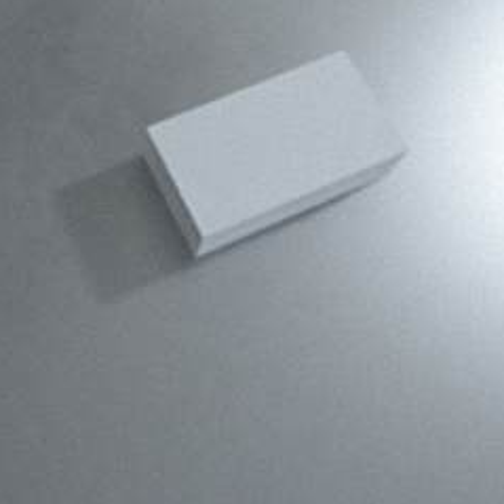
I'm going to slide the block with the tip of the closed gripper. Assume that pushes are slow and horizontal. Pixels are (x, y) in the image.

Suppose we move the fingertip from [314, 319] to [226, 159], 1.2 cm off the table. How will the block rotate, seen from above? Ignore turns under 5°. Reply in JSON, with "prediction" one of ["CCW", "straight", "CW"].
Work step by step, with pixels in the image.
In the image, it goes mostly up.
The center of mass is at [270, 151].
The push's line passes left of the center of mass.
Pushing up, left of the center of mass, turns it clockwise.
Answer: {"prediction": "CW"}
